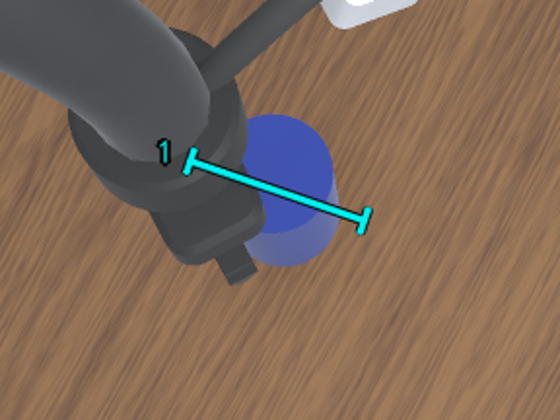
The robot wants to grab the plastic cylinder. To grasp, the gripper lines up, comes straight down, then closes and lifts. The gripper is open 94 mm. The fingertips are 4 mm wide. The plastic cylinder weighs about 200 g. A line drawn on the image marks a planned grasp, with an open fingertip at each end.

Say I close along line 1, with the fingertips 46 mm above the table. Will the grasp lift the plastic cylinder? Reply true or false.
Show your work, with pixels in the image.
Open fingertips: [190, 161] and [364, 220]
Way in: clear.
The fingers overlap it by 34 mm from their tips.
Width at the pads: 59 mm
Once gripped, the pads press on it head-on.
Weight: about 200 g
Center of mass: [278, 193], 1 mm horizontally from the middle of where it's gripped
The pads can hold that.
Answer: true
